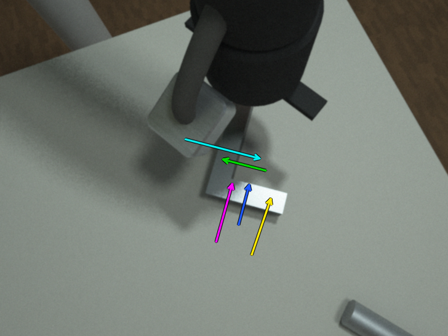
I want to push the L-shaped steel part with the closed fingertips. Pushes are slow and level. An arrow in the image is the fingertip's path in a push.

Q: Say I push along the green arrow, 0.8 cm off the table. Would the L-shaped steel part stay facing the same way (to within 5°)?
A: Yes.
